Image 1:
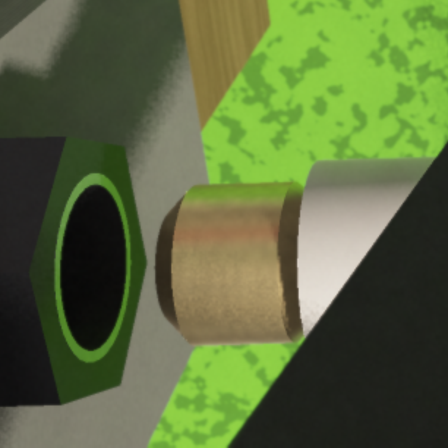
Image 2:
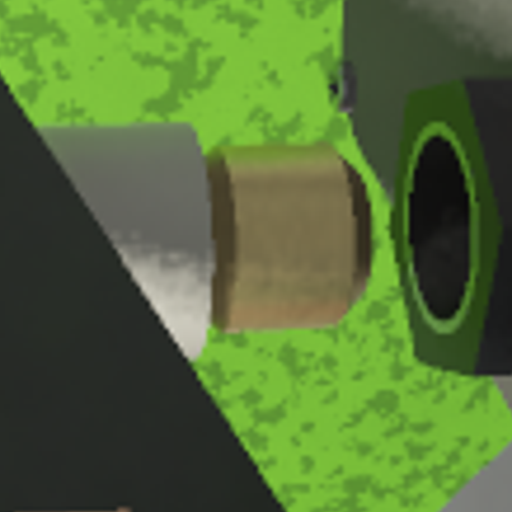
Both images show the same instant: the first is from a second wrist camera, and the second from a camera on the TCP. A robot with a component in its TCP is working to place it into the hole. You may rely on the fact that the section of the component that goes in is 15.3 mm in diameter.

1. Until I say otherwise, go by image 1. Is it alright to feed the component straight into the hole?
Yes. It's lined up and straight, so push it straight in.
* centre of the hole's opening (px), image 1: (95, 266)
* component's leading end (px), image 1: (174, 265)
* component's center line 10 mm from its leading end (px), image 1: (279, 262)
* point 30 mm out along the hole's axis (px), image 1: (408, 258)
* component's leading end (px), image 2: (354, 233)
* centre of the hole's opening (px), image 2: (439, 228)
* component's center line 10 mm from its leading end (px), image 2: (237, 238)
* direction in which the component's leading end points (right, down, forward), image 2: [1.00, -0.02, 0.00]
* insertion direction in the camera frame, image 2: [1.00, -0.02, 0.01]
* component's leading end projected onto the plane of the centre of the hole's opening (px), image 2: (439, 228)
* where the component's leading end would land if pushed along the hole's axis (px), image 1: (94, 267)
